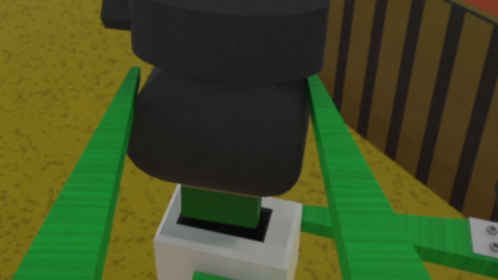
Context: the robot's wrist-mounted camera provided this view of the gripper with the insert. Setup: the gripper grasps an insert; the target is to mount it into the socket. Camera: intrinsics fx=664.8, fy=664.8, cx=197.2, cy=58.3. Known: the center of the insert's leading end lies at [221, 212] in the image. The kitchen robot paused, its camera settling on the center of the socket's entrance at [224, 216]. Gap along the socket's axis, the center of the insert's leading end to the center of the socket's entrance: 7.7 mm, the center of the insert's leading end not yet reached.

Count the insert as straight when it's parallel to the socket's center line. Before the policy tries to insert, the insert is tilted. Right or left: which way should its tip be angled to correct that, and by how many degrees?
Right, 2 degrees

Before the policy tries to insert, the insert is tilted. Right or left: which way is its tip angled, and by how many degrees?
Left, 2 degrees

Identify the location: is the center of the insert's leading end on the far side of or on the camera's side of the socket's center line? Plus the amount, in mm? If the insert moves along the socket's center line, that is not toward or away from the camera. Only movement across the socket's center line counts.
5 mm to the camera's side

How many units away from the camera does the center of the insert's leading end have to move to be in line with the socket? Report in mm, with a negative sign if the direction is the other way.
5

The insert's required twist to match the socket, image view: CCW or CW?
CW

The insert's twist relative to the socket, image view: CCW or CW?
CCW

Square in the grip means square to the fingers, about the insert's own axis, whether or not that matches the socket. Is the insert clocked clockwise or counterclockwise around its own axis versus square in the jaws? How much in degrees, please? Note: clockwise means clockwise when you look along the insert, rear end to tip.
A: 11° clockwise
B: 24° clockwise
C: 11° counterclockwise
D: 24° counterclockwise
A

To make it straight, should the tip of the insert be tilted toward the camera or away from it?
The tip should be tilted 6° away from the camera.

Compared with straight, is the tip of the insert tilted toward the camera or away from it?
The tip is tilted 6° toward the camera.

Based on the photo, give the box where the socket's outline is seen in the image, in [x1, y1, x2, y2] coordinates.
[179, 194, 269, 239]

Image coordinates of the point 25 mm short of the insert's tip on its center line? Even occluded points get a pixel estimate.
[222, 155]

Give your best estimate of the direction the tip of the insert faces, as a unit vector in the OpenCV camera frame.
[0.00, 0.87, 0.50]

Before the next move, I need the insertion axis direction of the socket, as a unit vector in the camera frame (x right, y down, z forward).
[0.04, 0.81, 0.58]

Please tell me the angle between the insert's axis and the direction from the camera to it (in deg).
47

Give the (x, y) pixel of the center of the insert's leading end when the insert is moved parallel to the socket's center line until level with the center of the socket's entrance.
[221, 227]

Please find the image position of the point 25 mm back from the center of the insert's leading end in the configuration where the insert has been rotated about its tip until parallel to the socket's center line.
[220, 160]

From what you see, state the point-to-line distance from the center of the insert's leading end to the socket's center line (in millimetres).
5
